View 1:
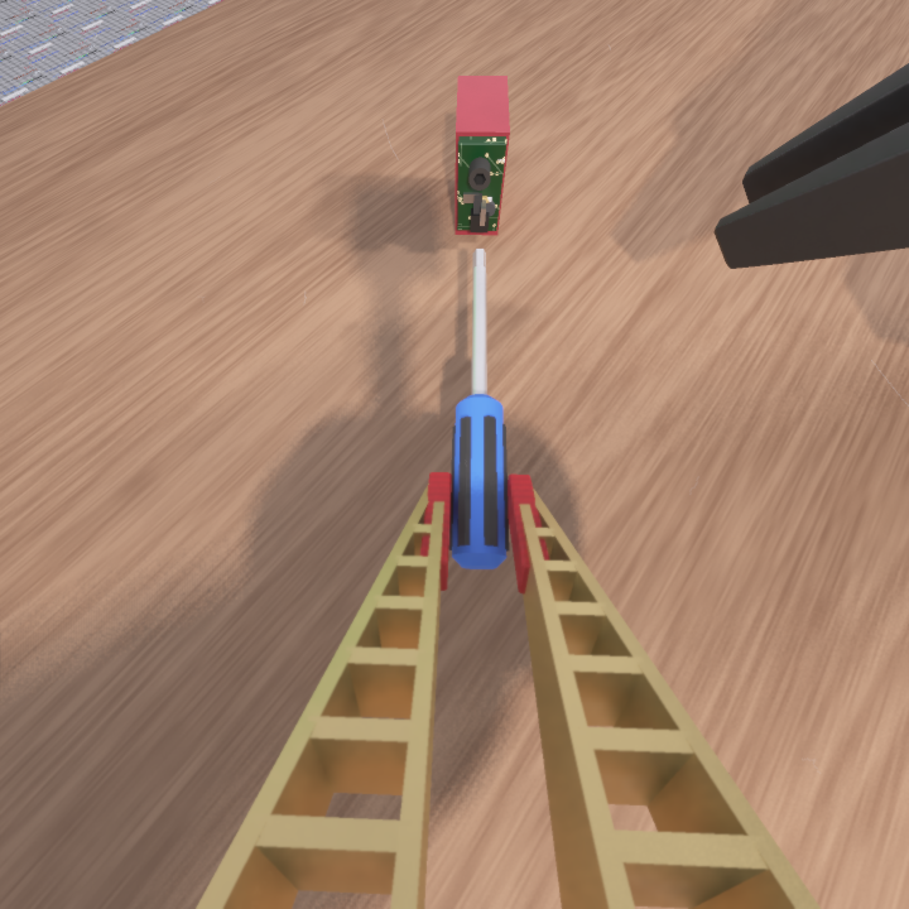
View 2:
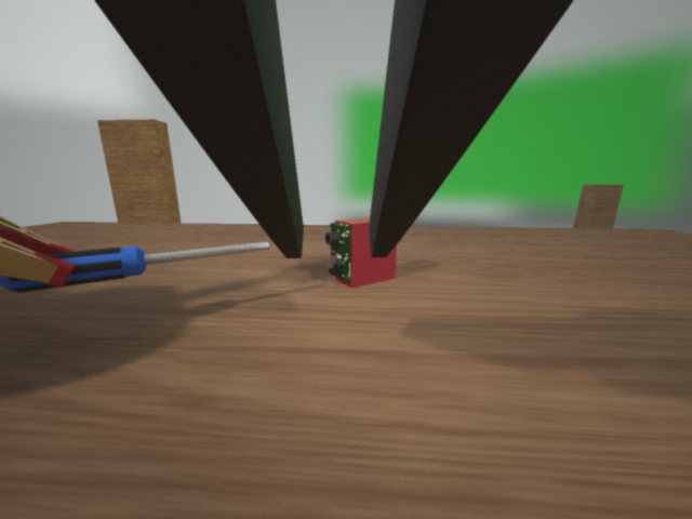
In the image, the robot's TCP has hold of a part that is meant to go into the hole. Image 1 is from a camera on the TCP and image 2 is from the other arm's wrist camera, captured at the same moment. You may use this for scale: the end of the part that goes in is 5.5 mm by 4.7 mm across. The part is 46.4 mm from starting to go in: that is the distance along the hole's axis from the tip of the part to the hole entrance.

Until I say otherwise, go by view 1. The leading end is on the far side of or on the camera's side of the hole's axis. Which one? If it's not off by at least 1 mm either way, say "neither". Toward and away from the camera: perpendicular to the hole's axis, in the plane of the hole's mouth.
neither
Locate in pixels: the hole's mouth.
[479, 179]
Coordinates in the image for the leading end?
[479, 252]
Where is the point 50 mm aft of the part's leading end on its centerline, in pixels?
[479, 352]
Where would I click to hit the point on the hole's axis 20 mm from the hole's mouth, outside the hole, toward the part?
[479, 209]
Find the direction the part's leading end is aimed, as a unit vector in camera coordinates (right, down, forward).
[0.03, -0.92, 0.39]
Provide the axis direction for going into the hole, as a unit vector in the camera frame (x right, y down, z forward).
[0.03, -0.92, 0.39]
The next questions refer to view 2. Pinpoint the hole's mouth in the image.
[327, 238]
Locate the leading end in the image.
[268, 245]
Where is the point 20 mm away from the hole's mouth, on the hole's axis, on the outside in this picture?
[303, 241]
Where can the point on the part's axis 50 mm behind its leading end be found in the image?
[186, 255]
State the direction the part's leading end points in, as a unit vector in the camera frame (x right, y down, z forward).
[0.85, -0.14, 0.51]
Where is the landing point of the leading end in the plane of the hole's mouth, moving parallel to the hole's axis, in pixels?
[327, 238]
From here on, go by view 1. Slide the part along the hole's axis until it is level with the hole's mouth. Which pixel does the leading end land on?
[479, 179]
